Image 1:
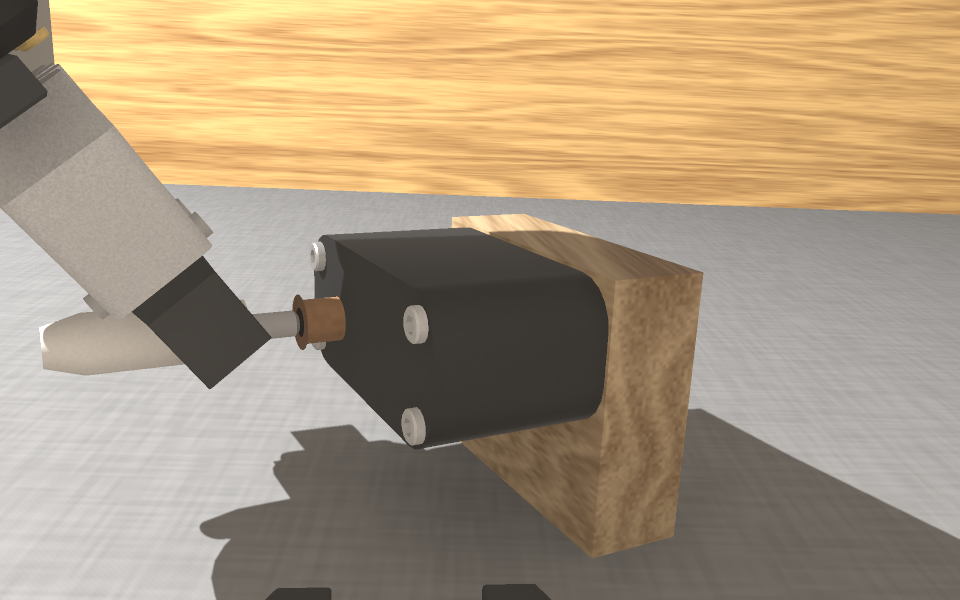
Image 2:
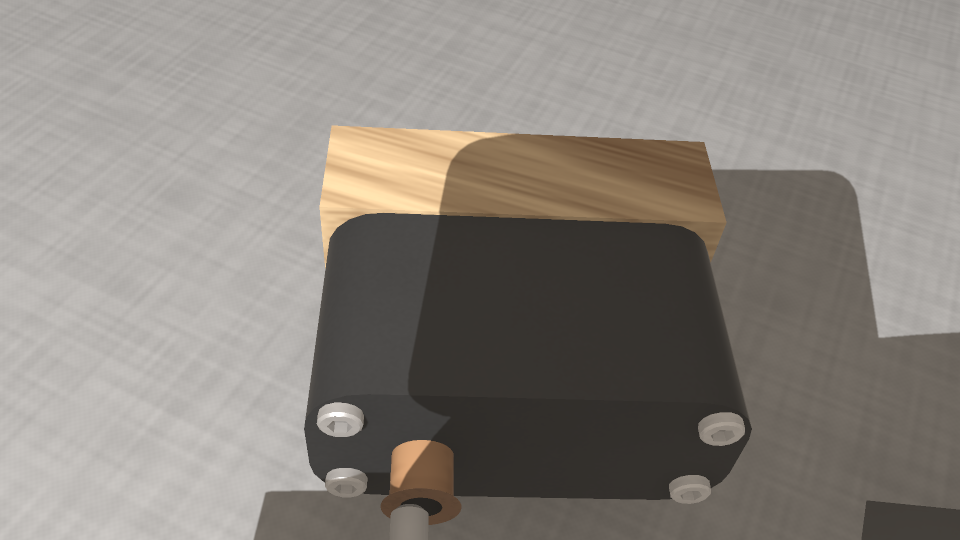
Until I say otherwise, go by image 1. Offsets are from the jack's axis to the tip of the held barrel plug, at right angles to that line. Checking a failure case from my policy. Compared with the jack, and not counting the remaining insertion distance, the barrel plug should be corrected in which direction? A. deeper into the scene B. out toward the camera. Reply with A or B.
B
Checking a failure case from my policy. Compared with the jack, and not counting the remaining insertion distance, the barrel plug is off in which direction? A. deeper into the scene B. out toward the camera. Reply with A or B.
A
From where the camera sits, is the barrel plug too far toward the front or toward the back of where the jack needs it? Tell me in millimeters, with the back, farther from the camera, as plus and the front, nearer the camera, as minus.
+1.7 mm
